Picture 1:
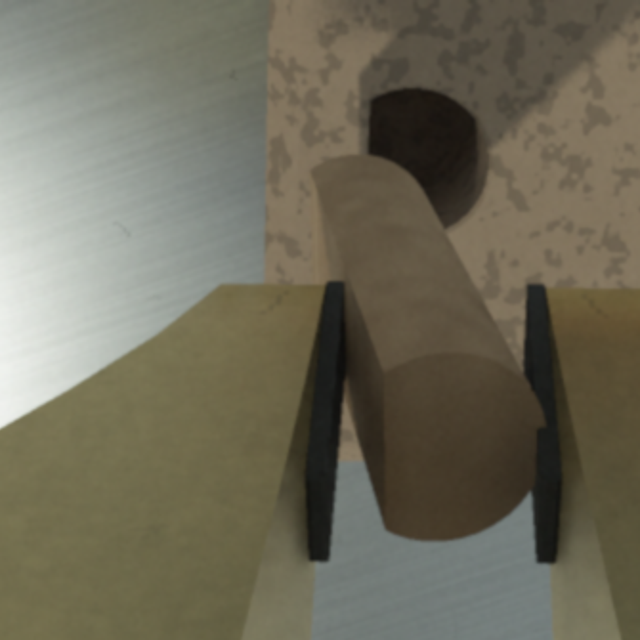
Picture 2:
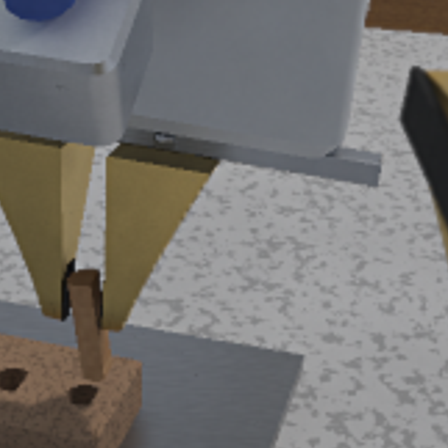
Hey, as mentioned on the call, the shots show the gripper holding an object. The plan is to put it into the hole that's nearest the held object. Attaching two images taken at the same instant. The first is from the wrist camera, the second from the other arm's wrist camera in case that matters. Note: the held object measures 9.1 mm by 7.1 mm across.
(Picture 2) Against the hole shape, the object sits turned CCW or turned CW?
CCW
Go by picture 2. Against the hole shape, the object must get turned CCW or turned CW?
CW
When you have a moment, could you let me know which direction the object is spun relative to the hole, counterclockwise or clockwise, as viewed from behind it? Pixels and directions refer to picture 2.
Counterclockwise
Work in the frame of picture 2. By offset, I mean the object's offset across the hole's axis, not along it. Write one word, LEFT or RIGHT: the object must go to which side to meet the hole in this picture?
LEFT
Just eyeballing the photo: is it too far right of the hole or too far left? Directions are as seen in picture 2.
It's too far right.
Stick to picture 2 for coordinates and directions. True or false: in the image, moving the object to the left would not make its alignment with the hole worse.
True
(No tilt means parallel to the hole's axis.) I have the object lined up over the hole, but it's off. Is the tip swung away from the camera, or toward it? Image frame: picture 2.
Toward the camera.
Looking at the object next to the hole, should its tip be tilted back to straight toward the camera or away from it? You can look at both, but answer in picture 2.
Its tip should be tilted back away from the camera.
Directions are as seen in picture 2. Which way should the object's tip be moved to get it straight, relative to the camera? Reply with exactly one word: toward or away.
away
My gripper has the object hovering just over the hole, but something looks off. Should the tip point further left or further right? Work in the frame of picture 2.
Further left.
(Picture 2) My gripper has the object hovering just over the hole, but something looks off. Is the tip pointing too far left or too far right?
Too far right.
